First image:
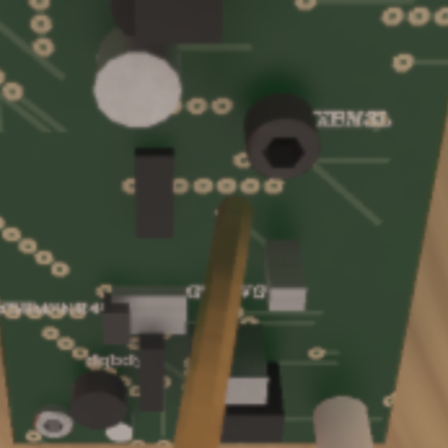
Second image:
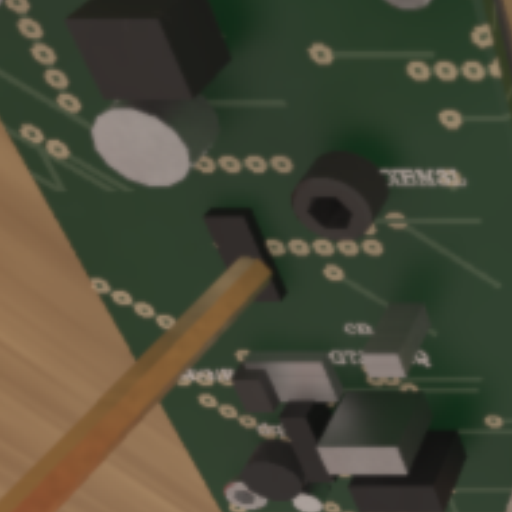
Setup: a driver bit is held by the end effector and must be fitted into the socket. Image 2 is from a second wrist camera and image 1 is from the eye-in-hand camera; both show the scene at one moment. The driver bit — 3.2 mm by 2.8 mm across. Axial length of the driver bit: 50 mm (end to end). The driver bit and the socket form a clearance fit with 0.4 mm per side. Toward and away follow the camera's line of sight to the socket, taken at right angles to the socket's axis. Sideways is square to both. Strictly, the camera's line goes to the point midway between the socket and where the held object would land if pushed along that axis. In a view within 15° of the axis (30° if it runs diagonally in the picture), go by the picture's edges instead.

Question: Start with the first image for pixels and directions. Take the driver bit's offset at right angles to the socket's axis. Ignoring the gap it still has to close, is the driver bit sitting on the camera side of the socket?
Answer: No

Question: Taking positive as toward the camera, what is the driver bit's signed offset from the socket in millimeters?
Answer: -1.1 mm

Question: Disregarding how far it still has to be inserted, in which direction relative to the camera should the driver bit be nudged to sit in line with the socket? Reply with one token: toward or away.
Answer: toward

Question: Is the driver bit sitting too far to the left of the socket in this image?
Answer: Yes

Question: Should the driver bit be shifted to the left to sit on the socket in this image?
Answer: No

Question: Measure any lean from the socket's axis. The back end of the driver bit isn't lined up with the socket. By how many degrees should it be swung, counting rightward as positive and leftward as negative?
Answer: +9°

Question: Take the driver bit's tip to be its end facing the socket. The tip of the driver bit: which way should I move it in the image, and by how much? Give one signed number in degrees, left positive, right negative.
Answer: 9°
